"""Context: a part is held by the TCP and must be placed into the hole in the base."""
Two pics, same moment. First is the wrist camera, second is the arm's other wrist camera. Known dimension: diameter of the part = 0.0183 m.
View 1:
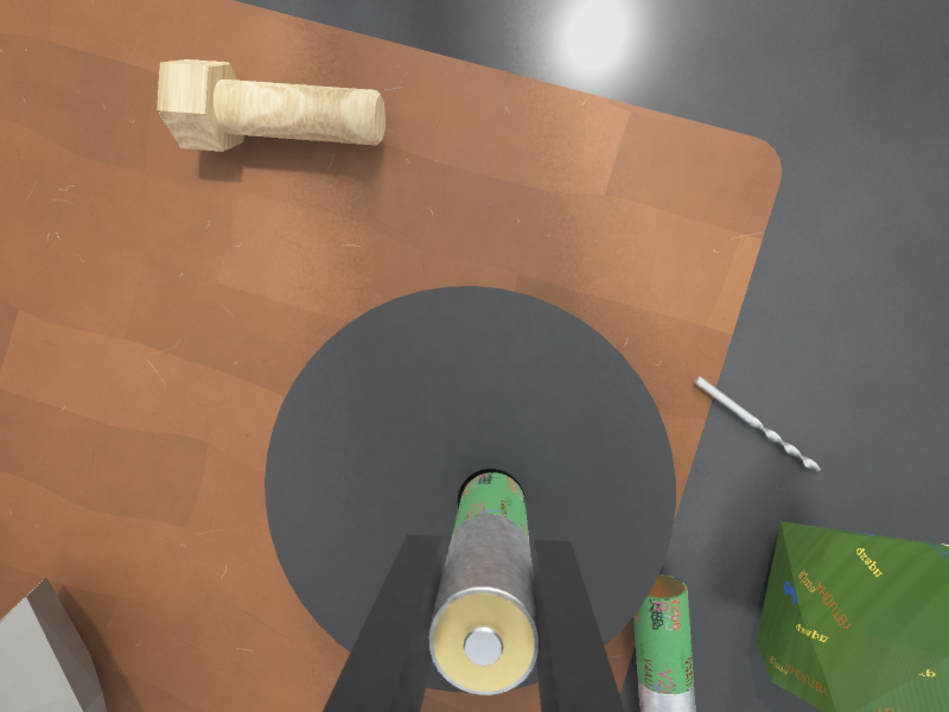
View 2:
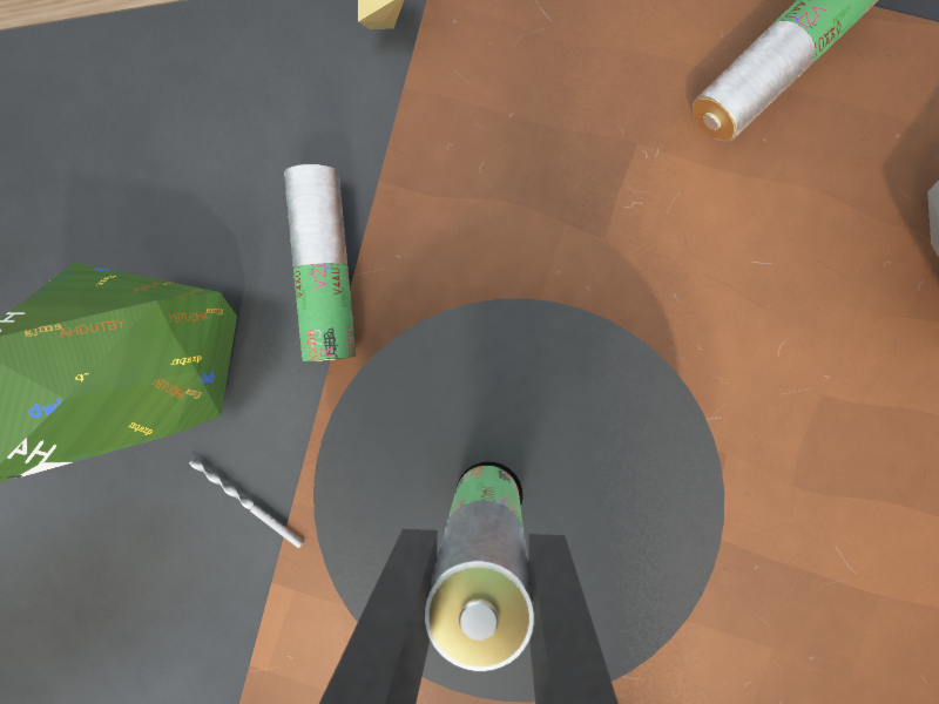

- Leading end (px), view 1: (492, 503)
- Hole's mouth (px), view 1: (491, 502)
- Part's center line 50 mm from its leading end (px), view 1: (486, 594)
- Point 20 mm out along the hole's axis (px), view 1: (489, 528)
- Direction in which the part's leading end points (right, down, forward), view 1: [0.06, -0.07, 1.00]
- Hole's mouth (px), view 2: (489, 494)
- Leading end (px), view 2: (487, 496)
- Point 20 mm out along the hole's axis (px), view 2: (487, 520)
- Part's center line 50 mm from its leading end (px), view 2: (481, 575)
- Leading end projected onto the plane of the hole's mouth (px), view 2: (487, 495)
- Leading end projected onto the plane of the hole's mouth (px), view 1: (493, 502)
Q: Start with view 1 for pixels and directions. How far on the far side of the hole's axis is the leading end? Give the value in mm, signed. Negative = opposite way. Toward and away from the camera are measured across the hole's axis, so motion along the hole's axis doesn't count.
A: 0
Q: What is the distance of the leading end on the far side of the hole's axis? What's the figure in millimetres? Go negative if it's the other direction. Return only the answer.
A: 0
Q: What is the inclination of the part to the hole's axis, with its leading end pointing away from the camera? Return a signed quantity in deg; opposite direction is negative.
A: -1
